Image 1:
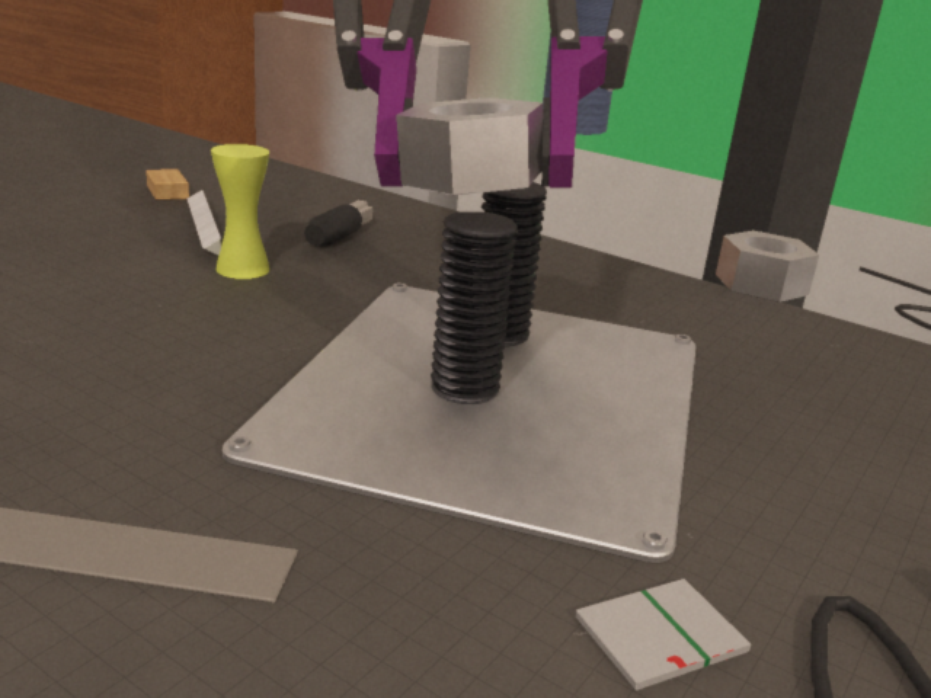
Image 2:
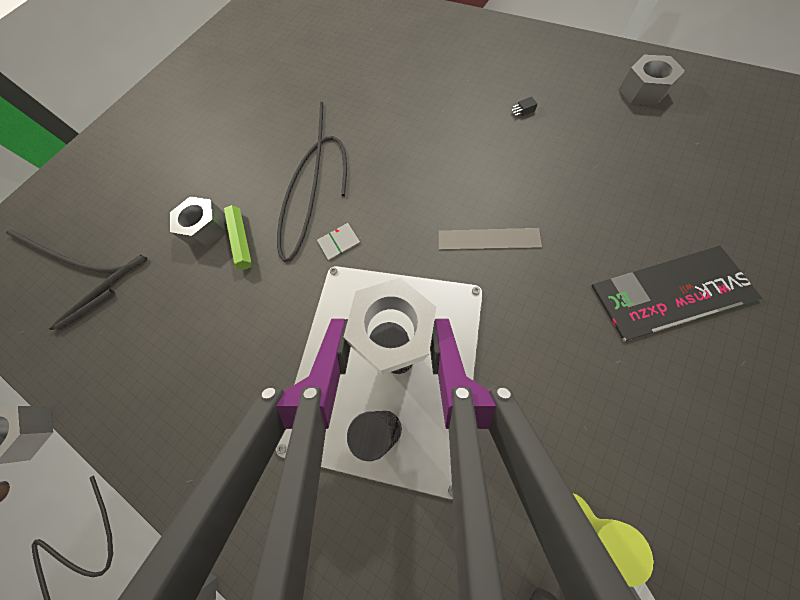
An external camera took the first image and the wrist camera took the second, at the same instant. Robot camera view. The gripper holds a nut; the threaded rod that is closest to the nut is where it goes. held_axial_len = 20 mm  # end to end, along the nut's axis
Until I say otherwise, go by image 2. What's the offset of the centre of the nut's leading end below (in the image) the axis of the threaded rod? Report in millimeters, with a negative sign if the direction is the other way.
-2.0
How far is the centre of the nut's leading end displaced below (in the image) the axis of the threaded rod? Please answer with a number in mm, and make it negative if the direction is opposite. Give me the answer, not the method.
-2.0
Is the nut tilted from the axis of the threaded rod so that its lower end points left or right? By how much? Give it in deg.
left, 7.5°
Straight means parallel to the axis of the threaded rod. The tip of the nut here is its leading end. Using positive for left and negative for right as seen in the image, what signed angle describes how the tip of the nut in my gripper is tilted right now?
7.5°
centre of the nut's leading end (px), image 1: (473,177)
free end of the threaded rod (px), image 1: (480,221)
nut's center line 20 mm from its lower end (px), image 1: (470,110)
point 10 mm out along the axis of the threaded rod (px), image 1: (483,190)
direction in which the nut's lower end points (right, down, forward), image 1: [0.04, 0.92, 0.40]
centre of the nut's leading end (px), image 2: (390,331)
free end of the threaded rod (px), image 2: (388,341)
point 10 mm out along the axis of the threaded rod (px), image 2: (385,337)
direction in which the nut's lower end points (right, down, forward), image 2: [-0.03, 0.33, 0.94]
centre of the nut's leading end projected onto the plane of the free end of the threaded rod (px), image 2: (394,337)
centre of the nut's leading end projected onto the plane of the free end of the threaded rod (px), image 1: (469,222)
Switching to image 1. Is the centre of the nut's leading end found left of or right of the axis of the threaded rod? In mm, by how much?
left, 3.3 mm
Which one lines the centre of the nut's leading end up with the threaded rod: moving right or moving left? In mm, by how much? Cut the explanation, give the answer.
right, 3.3 mm
